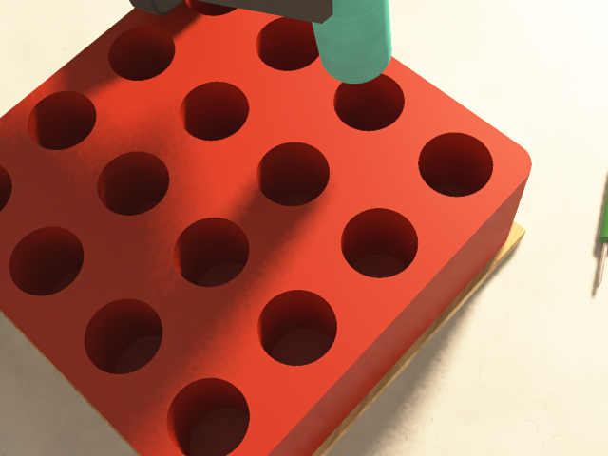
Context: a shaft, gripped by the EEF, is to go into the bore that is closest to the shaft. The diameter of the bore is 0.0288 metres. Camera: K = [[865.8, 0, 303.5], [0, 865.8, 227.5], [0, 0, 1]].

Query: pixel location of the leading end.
(355, 50)
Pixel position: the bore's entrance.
(368, 101)
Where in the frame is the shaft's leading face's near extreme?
(356, 83)
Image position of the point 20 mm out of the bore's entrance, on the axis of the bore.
(368, 71)
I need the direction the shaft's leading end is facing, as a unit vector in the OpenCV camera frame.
[0.13, 0.30, 0.94]
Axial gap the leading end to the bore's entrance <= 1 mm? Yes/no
No
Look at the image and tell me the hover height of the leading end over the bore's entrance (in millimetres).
32.5
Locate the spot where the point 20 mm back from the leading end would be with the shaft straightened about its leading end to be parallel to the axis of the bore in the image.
(355, 15)
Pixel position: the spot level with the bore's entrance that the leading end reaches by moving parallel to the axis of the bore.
(356, 100)
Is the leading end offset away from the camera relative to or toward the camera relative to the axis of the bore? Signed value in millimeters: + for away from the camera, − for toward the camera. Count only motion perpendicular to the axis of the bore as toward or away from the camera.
0.3
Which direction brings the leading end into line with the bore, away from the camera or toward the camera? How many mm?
0.3 mm toward
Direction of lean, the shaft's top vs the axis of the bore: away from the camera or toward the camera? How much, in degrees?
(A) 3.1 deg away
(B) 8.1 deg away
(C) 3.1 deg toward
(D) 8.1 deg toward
D
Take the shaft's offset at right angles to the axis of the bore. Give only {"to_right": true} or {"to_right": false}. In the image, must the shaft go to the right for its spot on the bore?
{"to_right": true}
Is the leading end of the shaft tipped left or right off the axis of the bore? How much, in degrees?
3.5 deg right
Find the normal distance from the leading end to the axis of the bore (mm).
4.8
